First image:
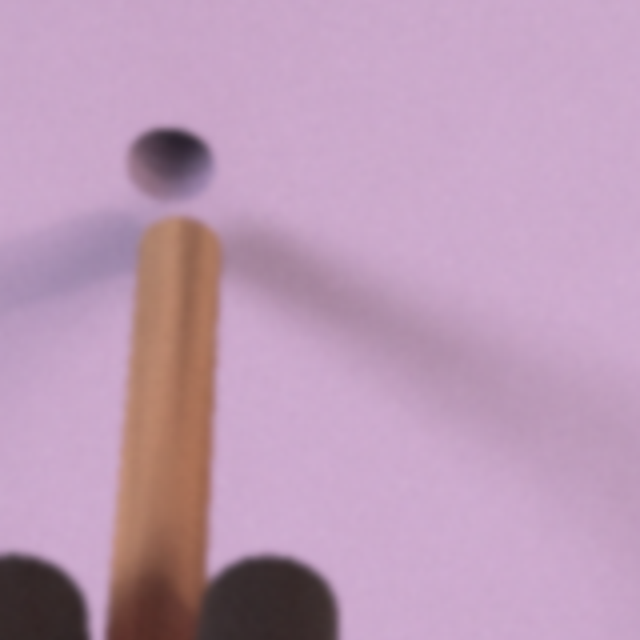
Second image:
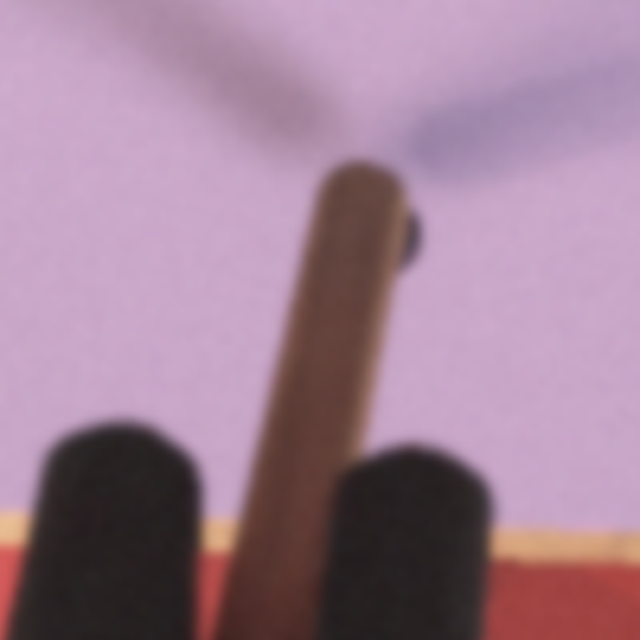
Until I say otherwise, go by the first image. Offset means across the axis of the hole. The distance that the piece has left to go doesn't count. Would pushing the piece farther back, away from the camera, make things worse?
Yes
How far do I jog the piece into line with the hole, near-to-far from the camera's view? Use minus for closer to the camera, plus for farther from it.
-4 mm
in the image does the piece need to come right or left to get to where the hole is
left
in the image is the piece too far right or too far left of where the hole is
too far right
